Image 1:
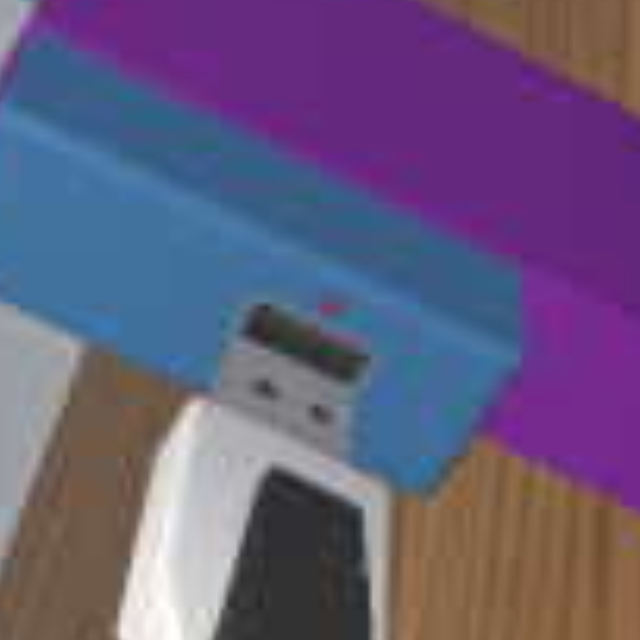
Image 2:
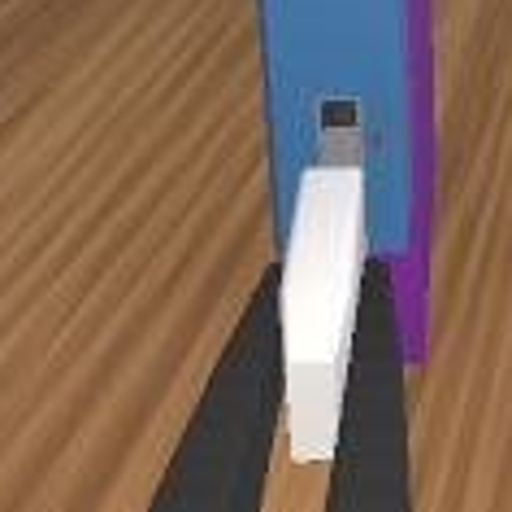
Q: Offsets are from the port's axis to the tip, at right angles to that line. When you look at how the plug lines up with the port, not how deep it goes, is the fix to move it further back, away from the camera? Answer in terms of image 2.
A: Yes
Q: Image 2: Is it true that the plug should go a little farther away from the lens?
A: Yes
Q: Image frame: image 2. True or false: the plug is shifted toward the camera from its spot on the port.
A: True
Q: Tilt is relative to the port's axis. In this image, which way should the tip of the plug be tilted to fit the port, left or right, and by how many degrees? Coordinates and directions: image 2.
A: Right, 2 degrees
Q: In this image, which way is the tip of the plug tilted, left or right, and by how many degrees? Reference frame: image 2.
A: Left, 2 degrees
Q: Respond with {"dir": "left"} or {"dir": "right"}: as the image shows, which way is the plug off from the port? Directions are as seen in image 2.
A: {"dir": "right"}
